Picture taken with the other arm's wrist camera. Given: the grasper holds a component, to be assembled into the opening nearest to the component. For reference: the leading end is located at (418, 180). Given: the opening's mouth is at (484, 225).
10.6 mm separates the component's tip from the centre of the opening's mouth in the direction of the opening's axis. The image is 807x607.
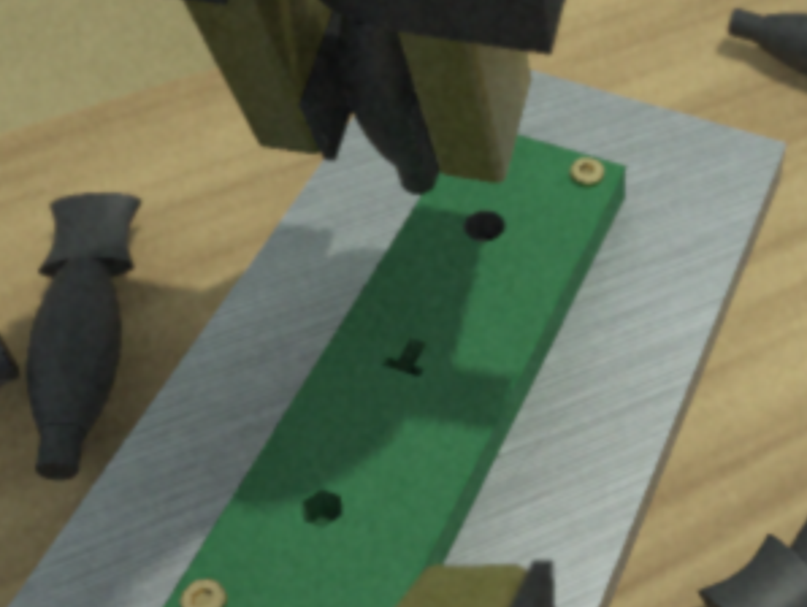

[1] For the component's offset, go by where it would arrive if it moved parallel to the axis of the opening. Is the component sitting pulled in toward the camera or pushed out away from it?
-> Pushed out away from the camera, 3 mm.
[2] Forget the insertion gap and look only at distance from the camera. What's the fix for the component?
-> Move it toward the camera.
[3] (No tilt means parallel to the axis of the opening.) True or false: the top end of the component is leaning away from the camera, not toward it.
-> False
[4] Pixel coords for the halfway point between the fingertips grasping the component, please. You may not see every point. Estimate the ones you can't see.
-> (398, 113)
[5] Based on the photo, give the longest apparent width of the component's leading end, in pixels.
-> 38 px
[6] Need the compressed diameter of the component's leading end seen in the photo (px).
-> 30 px
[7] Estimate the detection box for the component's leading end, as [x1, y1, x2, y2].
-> [400, 165, 437, 195]
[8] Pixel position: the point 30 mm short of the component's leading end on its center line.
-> (385, 60)
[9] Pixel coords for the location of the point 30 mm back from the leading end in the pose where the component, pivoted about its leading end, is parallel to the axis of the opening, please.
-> (391, 43)
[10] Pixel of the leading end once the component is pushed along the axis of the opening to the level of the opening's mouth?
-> (427, 221)
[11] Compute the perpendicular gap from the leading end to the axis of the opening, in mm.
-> 10 mm
